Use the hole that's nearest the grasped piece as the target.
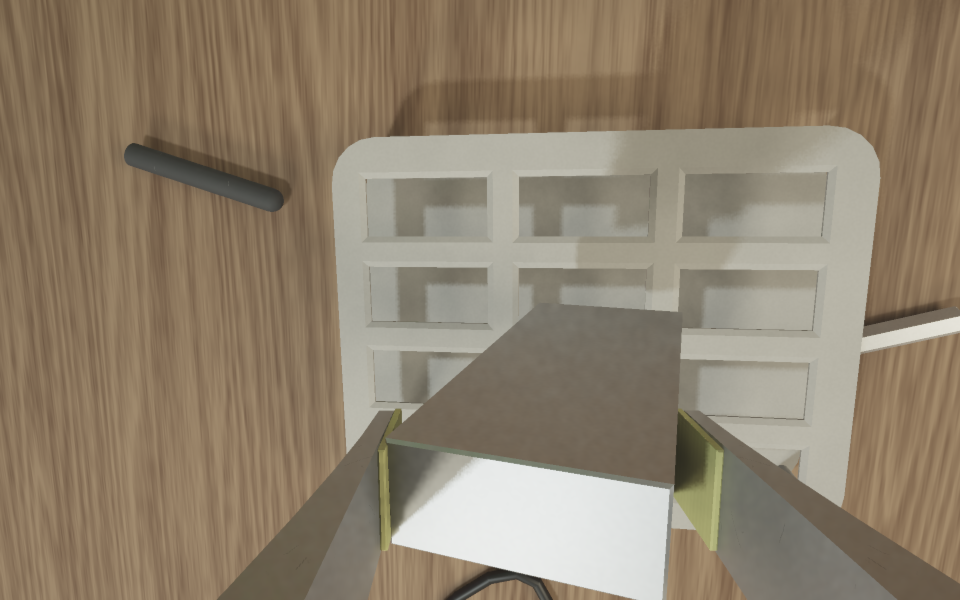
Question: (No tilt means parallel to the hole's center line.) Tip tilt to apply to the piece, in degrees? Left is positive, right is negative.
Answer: +12°

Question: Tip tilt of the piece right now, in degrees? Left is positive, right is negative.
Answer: -12°

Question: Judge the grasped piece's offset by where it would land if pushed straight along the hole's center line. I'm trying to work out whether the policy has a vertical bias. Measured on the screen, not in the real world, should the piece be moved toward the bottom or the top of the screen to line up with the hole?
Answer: Top

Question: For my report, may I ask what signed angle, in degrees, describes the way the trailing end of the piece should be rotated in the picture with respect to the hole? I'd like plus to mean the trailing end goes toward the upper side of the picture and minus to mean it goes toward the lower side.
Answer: +2°

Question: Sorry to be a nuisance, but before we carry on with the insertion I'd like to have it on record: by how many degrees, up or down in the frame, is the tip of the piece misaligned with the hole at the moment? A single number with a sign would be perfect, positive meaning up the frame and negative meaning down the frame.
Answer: +2°

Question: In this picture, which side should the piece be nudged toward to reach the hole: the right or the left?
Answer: It should be nudged toward the left.
